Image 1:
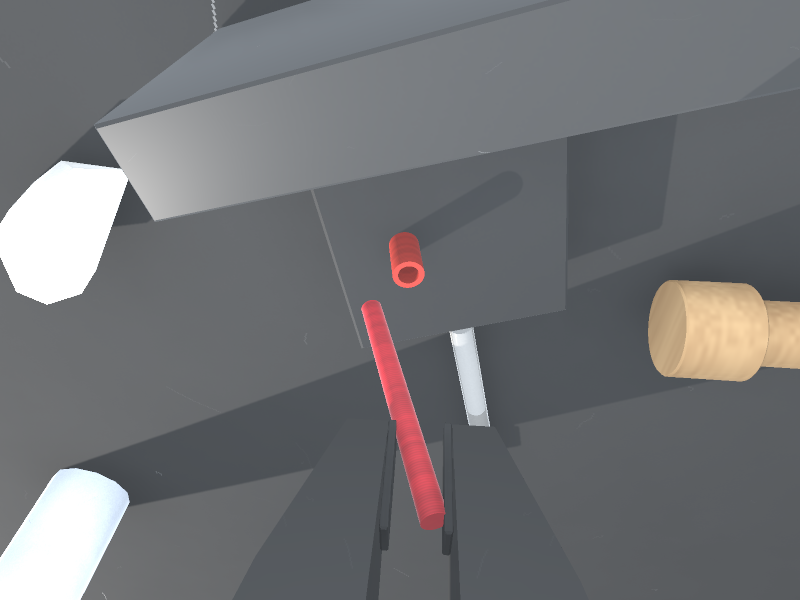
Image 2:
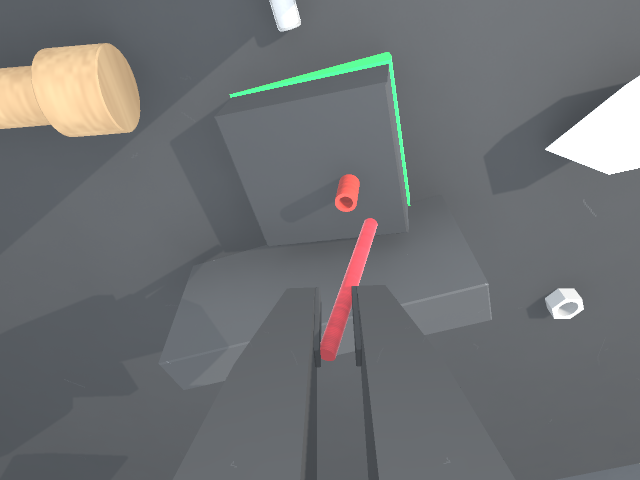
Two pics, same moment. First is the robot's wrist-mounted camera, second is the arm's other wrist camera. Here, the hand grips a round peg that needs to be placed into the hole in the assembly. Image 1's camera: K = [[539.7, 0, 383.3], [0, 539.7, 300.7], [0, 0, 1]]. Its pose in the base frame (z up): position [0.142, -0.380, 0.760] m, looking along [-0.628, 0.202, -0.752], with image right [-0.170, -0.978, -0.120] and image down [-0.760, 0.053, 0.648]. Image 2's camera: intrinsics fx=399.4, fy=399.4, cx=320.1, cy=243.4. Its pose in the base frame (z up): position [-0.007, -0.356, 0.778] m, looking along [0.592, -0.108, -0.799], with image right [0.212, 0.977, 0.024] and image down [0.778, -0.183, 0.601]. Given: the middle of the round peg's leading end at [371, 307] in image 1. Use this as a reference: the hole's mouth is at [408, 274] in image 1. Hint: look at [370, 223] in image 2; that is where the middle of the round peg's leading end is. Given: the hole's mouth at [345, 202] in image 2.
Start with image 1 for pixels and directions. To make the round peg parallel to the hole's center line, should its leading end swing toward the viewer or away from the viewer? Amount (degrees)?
0°

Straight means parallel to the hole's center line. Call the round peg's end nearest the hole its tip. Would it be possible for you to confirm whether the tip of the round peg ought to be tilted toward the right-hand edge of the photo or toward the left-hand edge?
It ought to be tilted toward the right-hand edge.

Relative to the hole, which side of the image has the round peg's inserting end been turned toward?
Left

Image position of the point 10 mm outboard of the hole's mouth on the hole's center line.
[412, 301]

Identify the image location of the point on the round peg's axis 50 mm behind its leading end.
[432, 514]

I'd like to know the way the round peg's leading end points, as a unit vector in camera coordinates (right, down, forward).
[-0.20, -0.60, 0.77]

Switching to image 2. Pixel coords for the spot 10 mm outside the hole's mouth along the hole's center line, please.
[342, 219]

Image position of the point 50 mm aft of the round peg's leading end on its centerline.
[327, 351]

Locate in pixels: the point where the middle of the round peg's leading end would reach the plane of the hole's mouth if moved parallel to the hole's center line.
[372, 203]

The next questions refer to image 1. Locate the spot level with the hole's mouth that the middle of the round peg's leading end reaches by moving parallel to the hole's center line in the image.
[369, 276]
